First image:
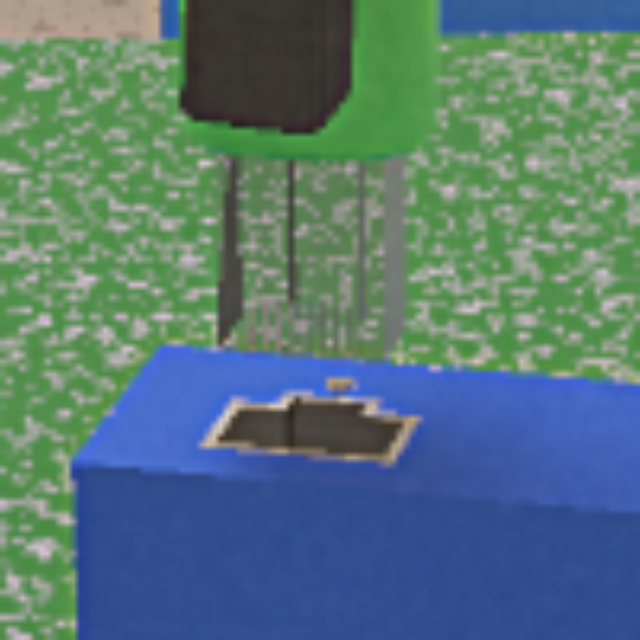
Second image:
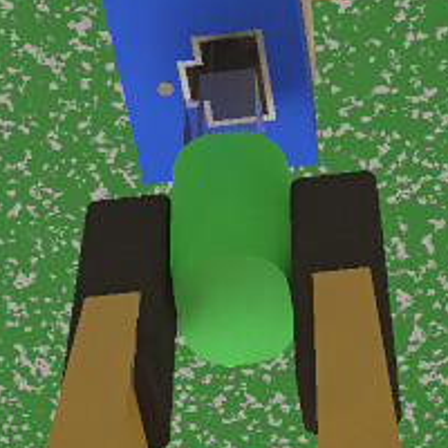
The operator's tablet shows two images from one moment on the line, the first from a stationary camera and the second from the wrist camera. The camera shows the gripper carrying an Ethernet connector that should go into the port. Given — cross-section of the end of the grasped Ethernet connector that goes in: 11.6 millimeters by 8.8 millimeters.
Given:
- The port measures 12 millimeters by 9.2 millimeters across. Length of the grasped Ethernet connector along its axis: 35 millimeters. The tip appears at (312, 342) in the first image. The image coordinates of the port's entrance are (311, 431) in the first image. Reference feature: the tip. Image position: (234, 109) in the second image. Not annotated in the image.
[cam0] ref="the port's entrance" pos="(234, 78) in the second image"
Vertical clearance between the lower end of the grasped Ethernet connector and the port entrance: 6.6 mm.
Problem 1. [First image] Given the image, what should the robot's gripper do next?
It's lined up and straight, so slide it straight in.
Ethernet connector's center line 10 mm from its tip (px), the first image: (311, 203)
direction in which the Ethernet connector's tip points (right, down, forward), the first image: [0.02, 0.90, 0.43]
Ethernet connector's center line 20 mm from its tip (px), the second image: (234, 216)
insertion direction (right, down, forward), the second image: [-0.01, -0.62, 0.78]
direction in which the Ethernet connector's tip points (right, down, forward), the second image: [-0.01, -0.62, 0.78]
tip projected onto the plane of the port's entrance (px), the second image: (233, 77)
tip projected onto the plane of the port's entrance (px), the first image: (313, 432)

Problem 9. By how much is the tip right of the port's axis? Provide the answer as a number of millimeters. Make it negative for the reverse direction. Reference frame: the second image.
0.0

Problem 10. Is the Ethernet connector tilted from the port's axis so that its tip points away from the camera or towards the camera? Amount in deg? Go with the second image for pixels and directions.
0°
